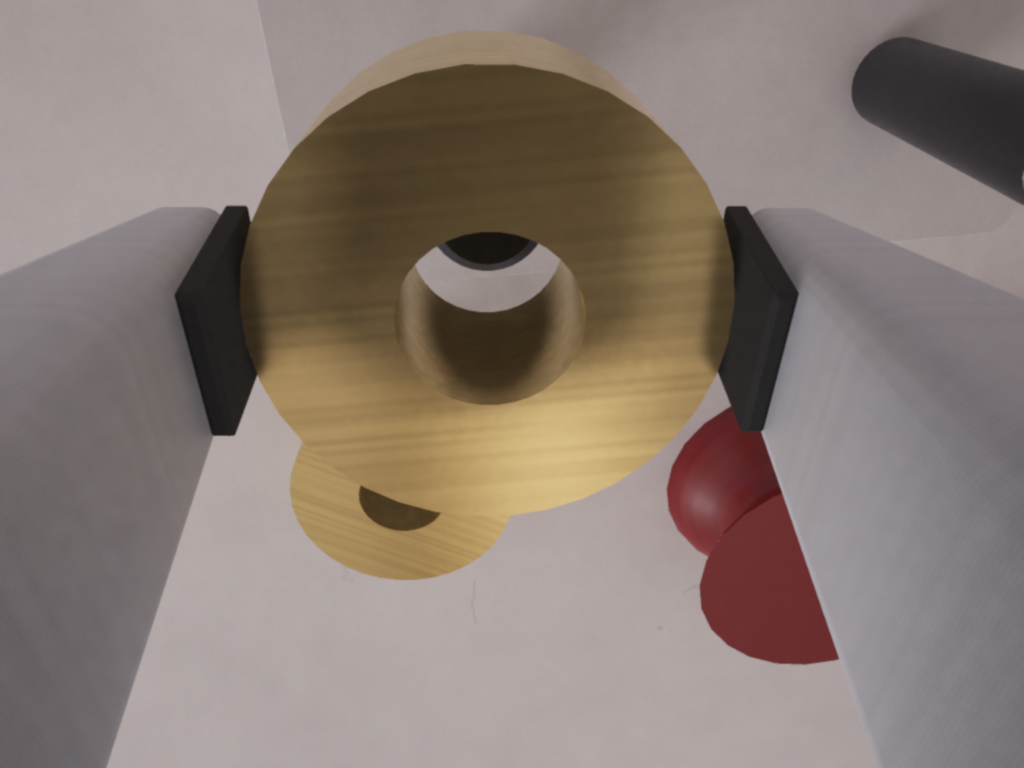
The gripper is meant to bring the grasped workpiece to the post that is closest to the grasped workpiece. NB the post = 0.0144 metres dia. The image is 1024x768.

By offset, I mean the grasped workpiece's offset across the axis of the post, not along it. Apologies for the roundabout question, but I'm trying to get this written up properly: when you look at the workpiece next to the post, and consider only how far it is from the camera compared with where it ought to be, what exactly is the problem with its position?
It's too far from the camera
